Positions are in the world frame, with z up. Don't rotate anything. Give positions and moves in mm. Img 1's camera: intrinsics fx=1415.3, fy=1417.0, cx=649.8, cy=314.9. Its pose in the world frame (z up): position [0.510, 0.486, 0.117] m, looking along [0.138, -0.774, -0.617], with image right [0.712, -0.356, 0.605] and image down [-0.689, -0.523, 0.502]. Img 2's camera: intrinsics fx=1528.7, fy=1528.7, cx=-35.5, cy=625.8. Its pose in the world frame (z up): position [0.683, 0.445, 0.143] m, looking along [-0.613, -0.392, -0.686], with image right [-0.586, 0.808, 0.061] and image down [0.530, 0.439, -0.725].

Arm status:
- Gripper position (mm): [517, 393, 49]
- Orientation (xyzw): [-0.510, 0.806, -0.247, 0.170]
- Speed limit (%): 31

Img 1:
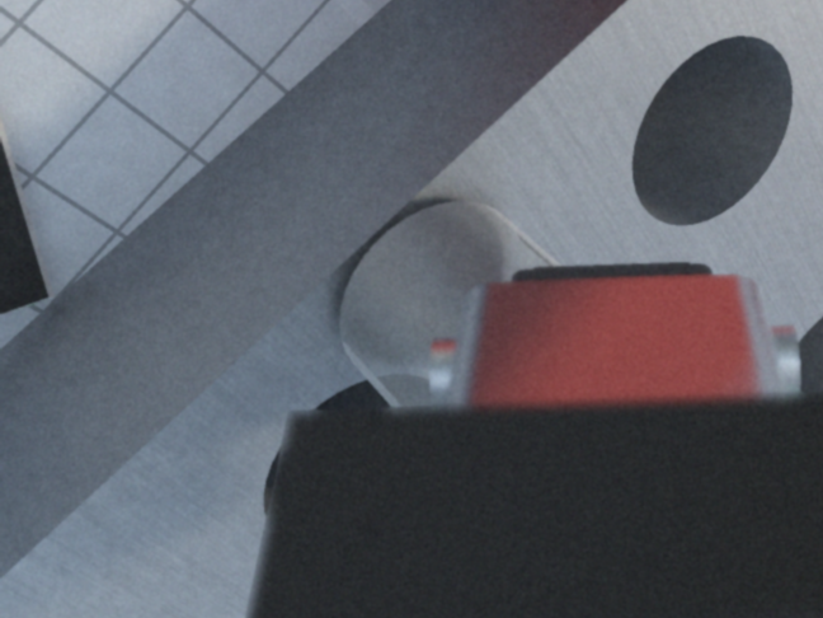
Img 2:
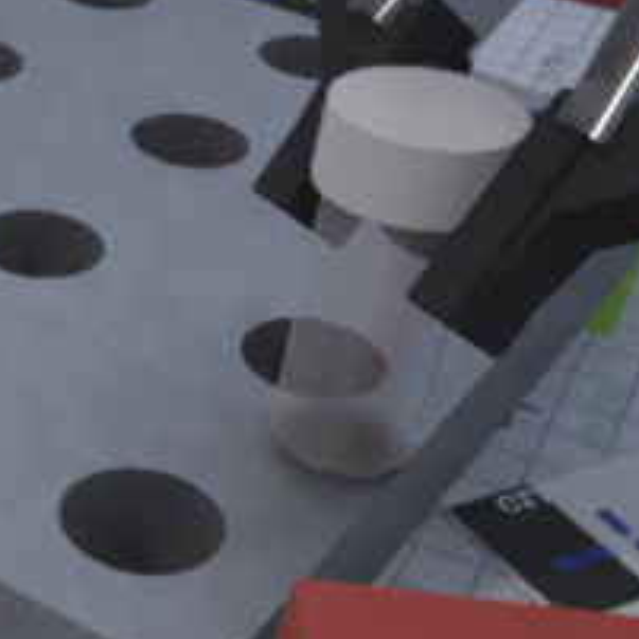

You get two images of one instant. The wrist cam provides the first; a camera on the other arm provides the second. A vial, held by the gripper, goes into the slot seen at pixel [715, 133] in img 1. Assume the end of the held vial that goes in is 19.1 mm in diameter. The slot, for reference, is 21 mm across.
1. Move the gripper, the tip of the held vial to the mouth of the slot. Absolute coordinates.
[549, 381, 49]
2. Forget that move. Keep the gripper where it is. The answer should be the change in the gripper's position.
[0, 0, 0]
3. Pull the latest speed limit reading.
31%
